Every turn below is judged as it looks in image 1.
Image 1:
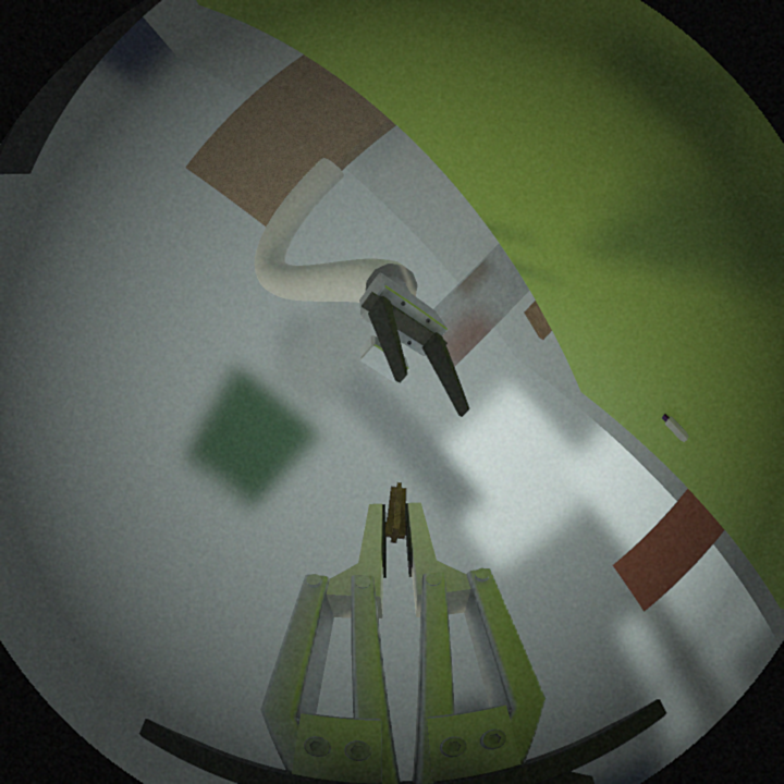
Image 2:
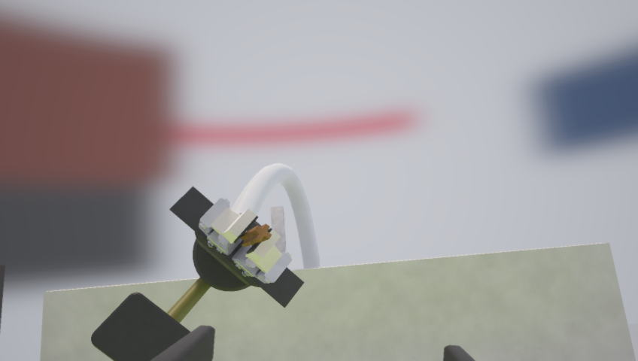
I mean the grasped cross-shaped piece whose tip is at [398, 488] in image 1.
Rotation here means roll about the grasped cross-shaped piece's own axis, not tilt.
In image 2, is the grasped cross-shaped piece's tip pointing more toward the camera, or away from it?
toward

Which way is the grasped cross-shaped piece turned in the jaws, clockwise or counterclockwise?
clockwise
